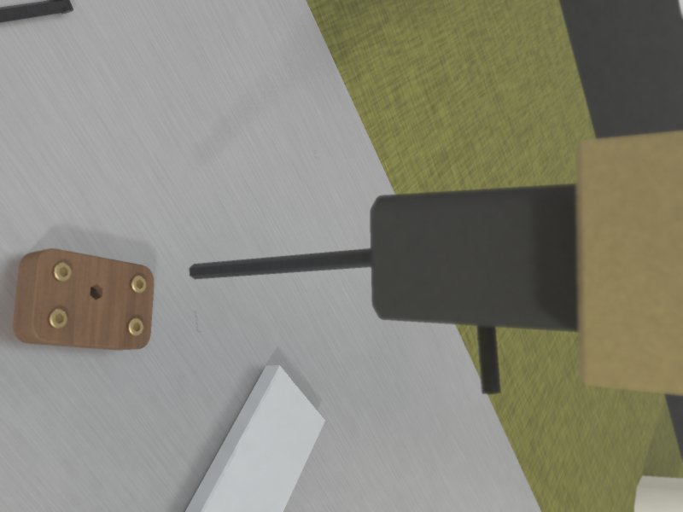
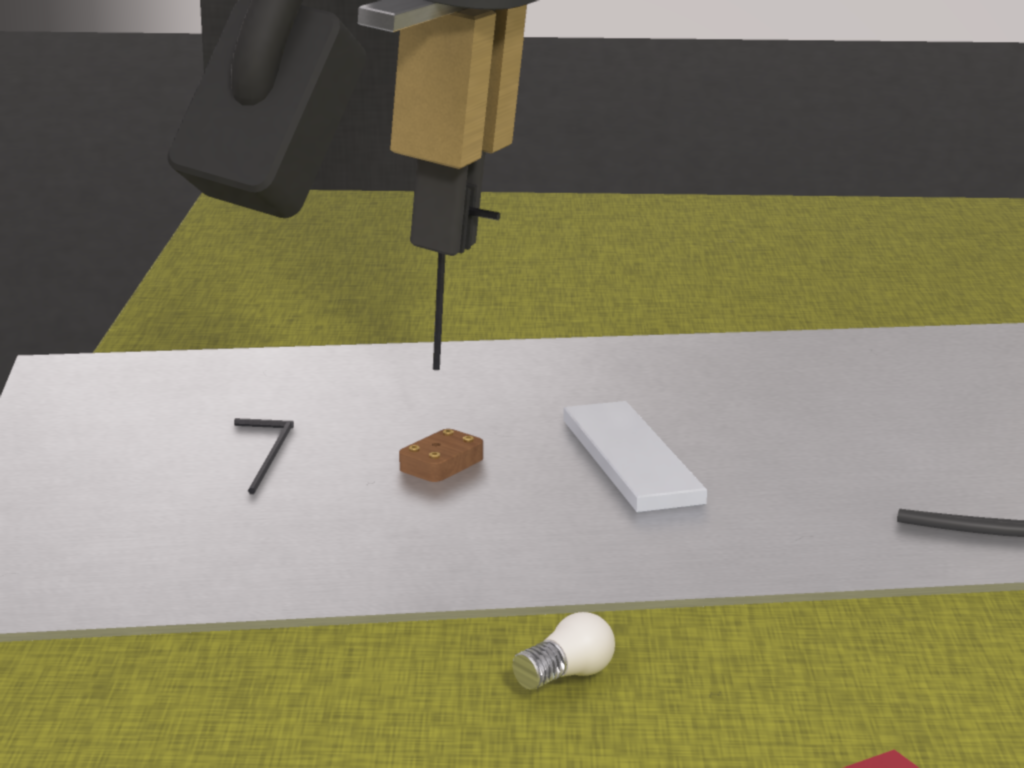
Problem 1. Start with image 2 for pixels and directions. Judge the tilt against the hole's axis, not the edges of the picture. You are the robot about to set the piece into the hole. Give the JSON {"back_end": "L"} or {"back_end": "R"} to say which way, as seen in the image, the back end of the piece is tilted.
{"back_end": "R"}
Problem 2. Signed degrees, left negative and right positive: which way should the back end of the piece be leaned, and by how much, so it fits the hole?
-3.0°
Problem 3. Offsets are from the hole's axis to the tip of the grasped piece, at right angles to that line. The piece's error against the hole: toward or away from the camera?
Away
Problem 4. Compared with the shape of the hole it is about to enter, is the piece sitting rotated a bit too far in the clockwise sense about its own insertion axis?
No
